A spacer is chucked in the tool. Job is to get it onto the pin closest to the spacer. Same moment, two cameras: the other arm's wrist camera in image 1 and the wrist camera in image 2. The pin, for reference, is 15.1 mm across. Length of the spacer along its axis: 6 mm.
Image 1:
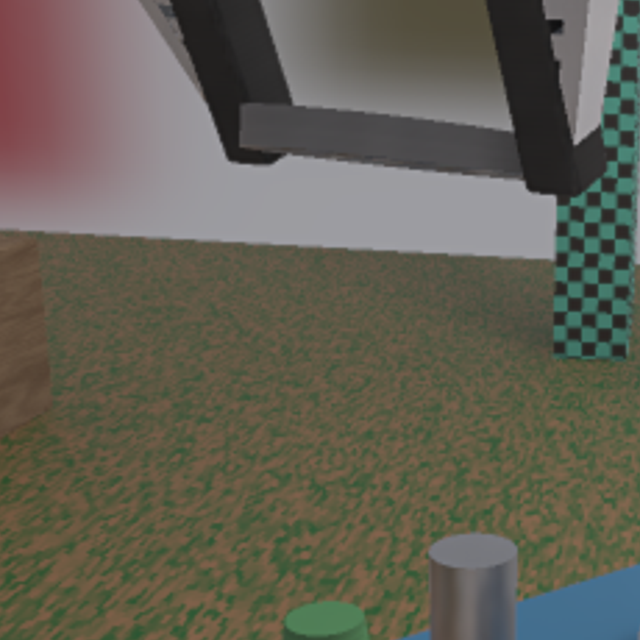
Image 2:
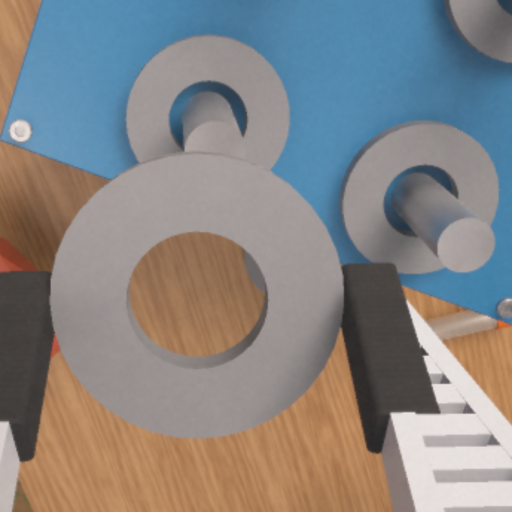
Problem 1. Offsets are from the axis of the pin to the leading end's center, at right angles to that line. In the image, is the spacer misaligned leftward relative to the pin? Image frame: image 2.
Yes
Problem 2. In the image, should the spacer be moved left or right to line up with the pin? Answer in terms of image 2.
Right
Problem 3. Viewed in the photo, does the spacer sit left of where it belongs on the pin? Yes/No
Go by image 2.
Yes
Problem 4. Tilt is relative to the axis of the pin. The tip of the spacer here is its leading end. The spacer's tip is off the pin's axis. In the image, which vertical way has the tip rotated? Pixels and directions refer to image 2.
Down
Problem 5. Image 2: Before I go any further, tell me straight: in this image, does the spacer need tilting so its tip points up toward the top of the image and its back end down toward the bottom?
Yes
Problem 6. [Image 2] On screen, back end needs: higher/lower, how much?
Lower, 9°
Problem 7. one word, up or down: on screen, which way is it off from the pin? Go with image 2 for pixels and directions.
down
